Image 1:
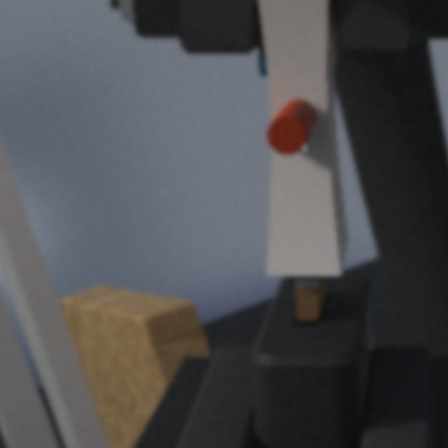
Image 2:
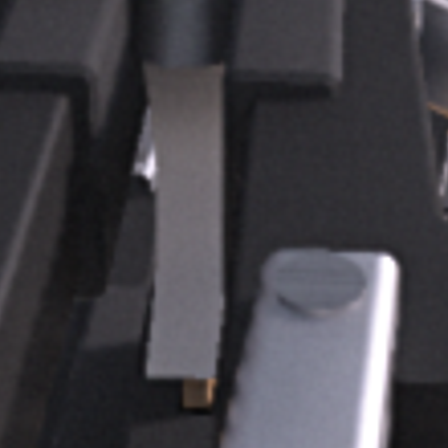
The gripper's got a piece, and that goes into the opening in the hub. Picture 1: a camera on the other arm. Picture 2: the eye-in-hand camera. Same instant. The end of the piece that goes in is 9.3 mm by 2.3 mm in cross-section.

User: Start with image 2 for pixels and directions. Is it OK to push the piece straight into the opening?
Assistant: Yes. It's lined up and straight, so push it straight in.
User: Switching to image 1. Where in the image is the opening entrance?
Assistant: x=311, y=309
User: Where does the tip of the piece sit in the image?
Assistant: x=311, y=308
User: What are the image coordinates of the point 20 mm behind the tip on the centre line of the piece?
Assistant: x=304, y=123
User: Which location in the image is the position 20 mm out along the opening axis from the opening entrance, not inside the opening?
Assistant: x=304, y=124
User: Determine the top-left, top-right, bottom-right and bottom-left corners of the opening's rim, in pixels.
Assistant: x=303, y=296, x=327, y=296, x=320, y=323, x=295, y=323
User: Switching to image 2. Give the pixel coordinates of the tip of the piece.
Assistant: x=201, y=372
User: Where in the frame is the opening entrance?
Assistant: x=201, y=374
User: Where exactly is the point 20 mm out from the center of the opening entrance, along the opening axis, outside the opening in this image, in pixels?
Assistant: x=199, y=184
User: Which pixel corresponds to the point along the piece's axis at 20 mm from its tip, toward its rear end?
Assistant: x=199, y=182
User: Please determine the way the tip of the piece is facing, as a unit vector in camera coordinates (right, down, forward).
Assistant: [-0.02, 0.89, 0.45]
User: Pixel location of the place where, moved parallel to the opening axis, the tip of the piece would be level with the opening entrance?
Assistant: x=201, y=374
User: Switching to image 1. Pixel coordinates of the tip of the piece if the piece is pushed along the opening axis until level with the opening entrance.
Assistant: x=311, y=309
